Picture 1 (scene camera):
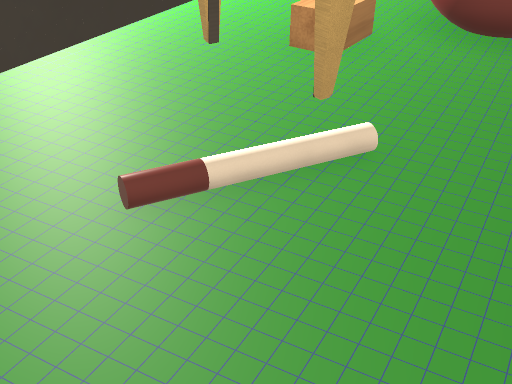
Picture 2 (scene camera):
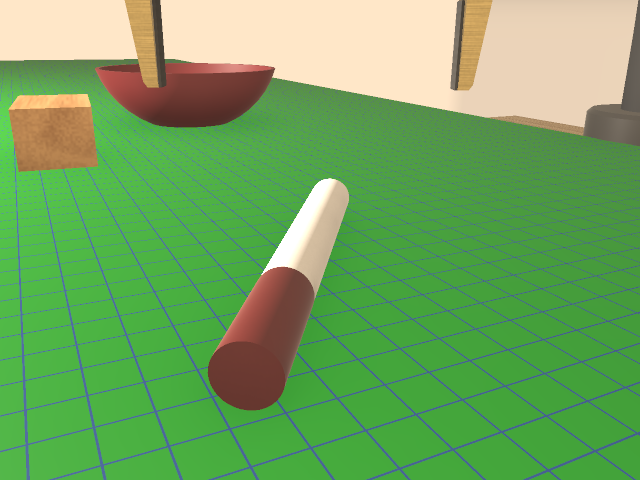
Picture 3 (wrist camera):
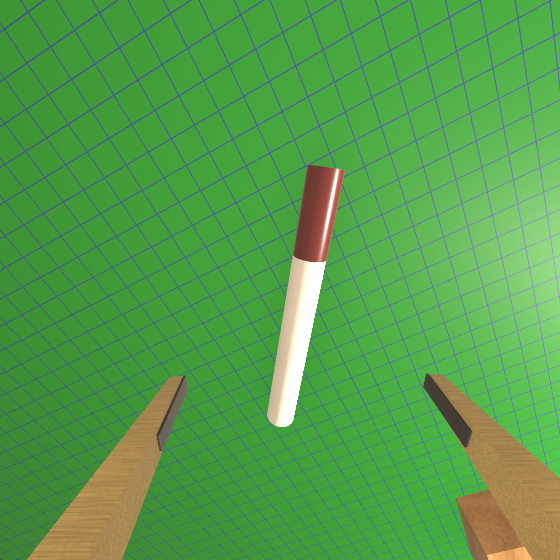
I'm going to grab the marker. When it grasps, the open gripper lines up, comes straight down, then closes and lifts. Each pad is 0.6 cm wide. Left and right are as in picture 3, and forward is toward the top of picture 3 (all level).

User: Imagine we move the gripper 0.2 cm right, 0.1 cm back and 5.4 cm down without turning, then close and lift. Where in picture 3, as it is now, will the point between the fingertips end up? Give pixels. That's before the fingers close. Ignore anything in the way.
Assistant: [299, 312]

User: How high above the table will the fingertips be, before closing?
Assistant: 0.5 cm

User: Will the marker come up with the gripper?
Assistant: Yes.
